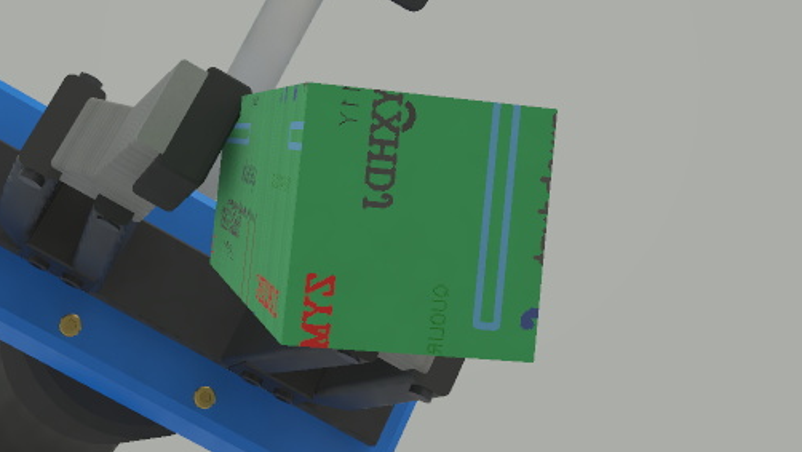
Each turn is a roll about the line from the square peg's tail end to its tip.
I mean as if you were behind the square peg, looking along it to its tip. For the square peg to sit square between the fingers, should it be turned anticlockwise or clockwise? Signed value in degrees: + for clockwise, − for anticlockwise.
-24
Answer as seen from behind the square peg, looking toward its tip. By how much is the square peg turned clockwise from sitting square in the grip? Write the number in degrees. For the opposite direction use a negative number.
24
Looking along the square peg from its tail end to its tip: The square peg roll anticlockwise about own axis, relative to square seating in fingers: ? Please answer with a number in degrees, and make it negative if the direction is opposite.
-24
